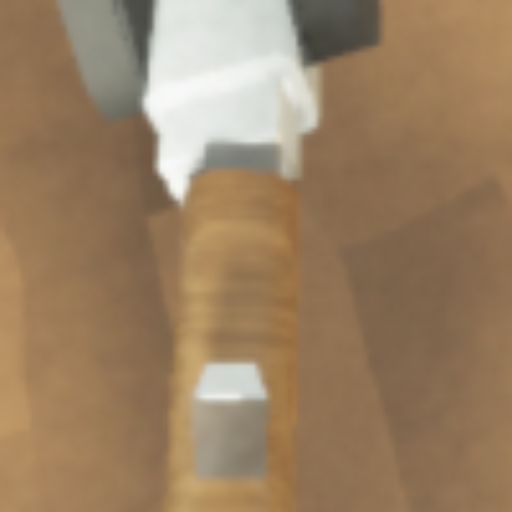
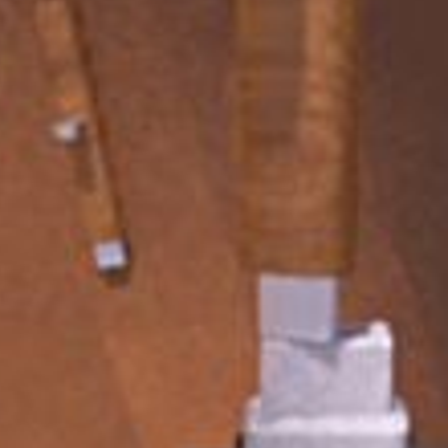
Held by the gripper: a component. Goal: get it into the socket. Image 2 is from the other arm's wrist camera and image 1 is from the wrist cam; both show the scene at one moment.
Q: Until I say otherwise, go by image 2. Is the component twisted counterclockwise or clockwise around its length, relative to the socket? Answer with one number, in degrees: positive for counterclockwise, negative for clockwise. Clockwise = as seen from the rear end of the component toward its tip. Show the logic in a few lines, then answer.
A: Across its tip, its midline runs from (259, 333) to (335, 341)
Matched to the socket, that would run from (255, 336) to (338, 337)
So it's rolled about 22° clockwise
Final answer: -22

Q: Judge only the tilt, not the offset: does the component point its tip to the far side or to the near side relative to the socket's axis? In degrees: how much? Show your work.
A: If it were straight, the component would be seen about 73° from end-on
It's seen about 77° from end-on
Its rear end leans 77 - 73 = 4° to the far side, so its tip points to the near side
Final answer: near side, 4°

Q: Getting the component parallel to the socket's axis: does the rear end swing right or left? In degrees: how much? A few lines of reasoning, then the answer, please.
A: Tip at (297, 337)
20 mm back along its center line: (298, 75)
If it were straight, that would be at (294, 76)
The difference has a component of 3.9 px right
At about 13.4 px/mm, that's 3.9 / 13.4 = 0.3 mm
Its rear end leans asin(0.3 / 20) = 1° that way, so its tip points left
Final answer: left, 1°

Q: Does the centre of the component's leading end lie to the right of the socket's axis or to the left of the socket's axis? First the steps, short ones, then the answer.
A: Tip at (297, 337), socket at (325, 331)
Gap along the axis ≈ 0.2 mm
Pushed straight in, it lands at (297, 339)
Its miss has a component of 28.5 px left
Scale that way ≈ 12.26 px/mm
Offset = 28.5 / 12.26 = 2.3 mm
Final answer: left
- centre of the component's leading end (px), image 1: (243, 148)
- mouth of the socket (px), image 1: (228, 174)
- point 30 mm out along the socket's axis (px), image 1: (209, 472)
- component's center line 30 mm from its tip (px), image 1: (231, 466)
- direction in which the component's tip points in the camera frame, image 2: [-0.01, 0.94, 0.34]
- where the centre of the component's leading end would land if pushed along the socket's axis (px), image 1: (243, 146)

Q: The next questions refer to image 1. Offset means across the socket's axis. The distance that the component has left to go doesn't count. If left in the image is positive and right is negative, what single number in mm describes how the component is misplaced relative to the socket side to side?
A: -1.1 mm
